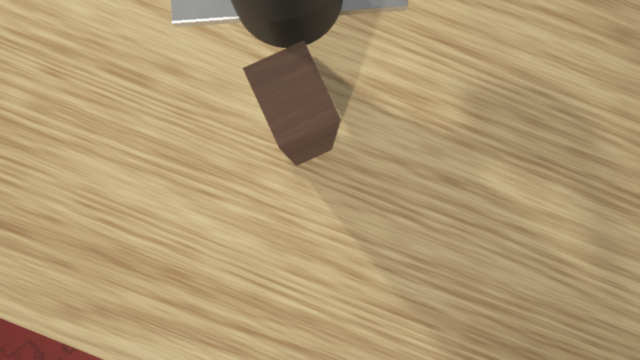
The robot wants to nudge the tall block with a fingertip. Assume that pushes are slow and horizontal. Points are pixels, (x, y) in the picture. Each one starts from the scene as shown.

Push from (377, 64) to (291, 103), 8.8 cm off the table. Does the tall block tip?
Yes

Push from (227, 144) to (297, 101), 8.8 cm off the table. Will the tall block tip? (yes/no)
yes
